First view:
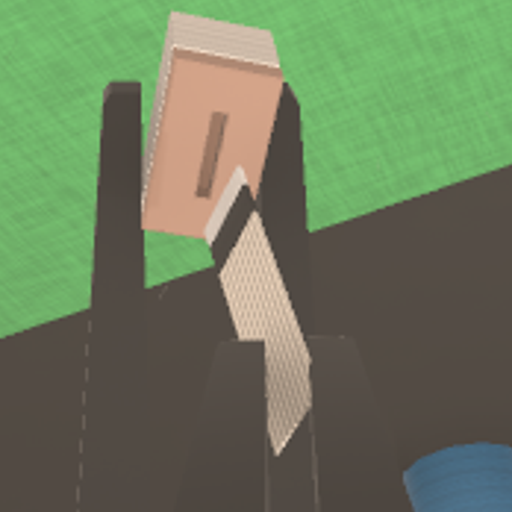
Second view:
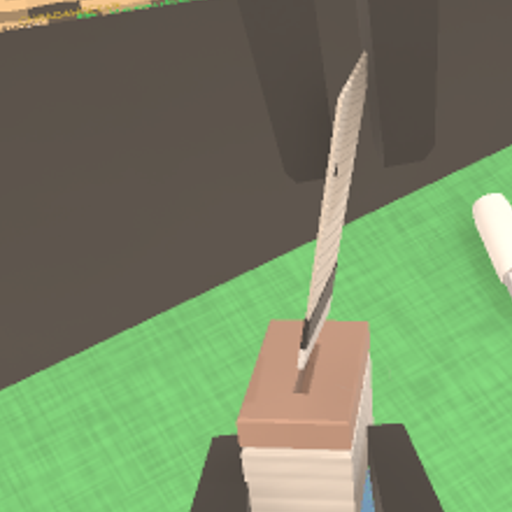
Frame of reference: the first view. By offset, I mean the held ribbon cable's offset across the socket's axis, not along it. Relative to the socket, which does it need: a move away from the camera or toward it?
toward
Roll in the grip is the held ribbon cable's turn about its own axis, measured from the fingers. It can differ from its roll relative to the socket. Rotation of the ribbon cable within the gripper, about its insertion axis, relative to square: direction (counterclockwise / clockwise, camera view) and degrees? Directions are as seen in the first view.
clockwise, 27°
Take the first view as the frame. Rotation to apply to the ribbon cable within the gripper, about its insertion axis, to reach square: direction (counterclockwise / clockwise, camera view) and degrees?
counterclockwise, 27°
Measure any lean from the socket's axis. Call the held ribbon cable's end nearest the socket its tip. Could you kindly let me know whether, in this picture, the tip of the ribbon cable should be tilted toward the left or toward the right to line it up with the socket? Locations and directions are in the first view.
The tip should be tilted toward the right.
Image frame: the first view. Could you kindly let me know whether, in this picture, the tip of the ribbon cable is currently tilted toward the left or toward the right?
The tip is tilted toward the left.
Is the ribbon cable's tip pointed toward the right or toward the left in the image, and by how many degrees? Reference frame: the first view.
Toward the left, 8°
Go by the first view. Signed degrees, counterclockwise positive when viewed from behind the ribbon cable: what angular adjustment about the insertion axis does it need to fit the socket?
+9
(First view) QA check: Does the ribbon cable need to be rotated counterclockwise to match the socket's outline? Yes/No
Yes
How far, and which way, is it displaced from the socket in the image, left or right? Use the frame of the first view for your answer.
0.9 mm right
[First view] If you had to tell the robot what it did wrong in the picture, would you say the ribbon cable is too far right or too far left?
I'd say it's too far right.
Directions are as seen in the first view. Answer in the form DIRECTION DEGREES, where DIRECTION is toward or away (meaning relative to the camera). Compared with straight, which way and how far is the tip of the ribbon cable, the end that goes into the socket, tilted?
toward 16
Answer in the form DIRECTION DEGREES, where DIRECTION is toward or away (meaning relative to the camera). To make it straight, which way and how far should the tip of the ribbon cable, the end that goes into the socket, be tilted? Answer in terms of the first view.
away 16
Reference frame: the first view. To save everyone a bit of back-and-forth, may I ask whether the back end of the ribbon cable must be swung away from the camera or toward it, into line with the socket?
Toward
